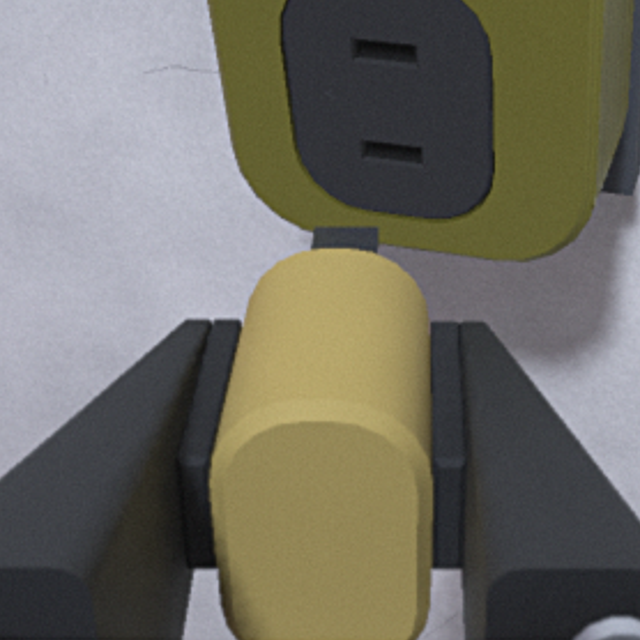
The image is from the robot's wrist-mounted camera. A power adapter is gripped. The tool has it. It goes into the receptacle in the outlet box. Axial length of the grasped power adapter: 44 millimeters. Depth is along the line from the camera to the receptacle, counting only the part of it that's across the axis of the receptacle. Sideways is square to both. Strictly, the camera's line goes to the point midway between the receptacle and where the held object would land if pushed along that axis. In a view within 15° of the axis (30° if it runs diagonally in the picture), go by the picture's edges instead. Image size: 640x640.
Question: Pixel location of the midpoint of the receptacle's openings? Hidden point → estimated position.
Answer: [388, 105]
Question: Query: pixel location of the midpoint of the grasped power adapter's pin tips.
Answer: [347, 289]
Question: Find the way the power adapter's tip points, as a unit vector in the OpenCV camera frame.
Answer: [-0.03, -0.53, 0.85]
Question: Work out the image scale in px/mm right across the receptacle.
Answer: 9.0
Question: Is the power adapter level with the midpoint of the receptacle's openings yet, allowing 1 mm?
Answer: No
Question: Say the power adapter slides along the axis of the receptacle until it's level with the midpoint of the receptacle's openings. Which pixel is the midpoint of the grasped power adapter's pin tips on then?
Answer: [423, 154]
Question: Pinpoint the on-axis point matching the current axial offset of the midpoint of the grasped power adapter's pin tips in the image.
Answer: [306, 237]
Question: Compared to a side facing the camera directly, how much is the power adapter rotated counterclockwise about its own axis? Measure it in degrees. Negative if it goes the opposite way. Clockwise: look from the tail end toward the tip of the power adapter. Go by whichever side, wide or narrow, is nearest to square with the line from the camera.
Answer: 6
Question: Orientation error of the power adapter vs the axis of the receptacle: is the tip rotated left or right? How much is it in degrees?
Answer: Left, 10°
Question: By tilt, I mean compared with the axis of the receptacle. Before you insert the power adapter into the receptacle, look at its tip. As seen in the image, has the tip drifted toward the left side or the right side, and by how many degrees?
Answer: The left side, 10 degrees
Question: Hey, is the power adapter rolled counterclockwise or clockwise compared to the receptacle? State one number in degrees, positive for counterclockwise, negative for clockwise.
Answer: -2
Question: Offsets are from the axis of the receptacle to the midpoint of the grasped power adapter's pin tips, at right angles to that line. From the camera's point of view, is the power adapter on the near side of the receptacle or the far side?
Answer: The far side.
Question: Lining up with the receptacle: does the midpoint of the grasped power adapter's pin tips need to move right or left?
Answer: Left
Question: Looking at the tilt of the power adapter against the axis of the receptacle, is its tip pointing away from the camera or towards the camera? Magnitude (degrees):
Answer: Away, 19°
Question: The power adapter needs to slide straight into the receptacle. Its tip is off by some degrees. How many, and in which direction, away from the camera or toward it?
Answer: 19 degrees, away from the camera.
